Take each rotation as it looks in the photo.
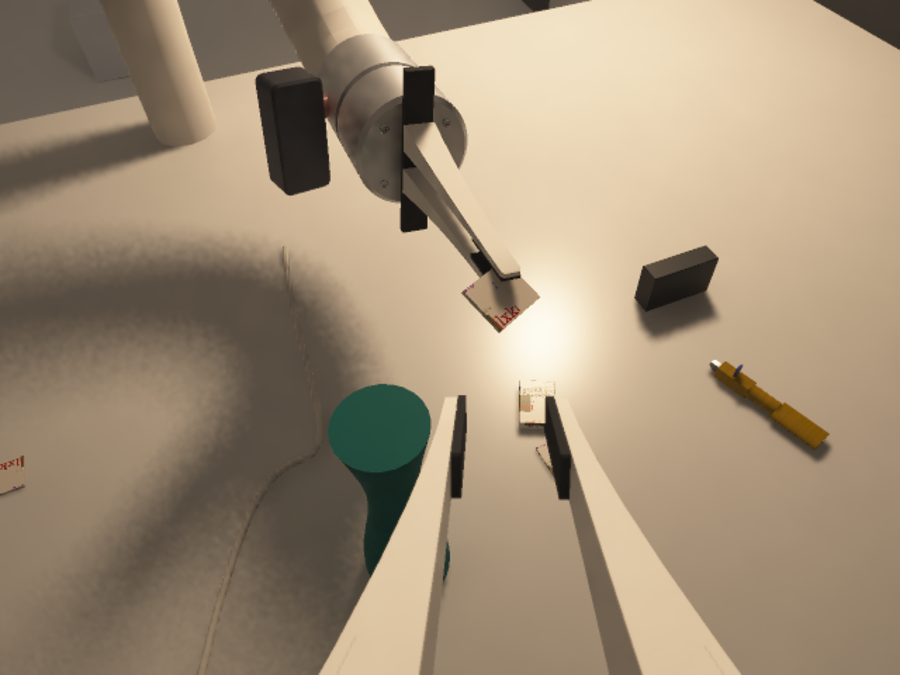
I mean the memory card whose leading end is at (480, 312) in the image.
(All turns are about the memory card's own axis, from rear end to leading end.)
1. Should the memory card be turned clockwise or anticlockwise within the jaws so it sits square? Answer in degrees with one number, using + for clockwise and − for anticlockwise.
-25
